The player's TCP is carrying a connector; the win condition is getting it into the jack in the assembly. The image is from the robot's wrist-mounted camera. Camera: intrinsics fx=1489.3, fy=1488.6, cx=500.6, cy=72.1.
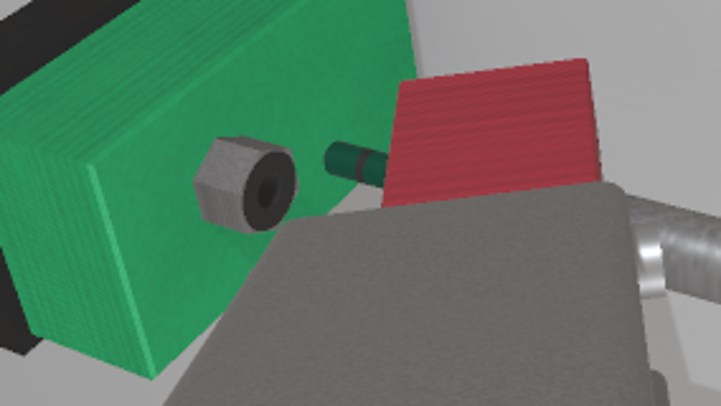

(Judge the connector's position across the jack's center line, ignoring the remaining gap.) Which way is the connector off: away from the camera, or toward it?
away
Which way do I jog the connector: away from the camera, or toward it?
toward
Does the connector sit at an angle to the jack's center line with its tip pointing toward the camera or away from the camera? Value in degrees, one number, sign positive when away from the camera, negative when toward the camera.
0
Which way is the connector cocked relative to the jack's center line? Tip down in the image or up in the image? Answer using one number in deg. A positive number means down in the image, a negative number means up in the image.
0
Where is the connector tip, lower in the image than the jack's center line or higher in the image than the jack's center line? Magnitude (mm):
Higher, 4.9 mm
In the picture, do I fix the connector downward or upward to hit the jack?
Fix it downward in the picture.
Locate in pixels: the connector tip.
[331, 156]
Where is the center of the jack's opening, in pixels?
[269, 190]
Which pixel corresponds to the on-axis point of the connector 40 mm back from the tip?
[700, 255]
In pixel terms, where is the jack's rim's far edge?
[280, 193]
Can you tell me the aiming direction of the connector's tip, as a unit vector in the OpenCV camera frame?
[-0.86, -0.19, 0.48]
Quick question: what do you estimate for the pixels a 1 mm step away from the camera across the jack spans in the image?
6.0
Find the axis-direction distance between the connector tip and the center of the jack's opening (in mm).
3.9 mm
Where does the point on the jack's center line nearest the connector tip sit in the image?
[300, 199]
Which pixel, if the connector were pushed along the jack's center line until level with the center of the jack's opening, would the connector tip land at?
[300, 148]
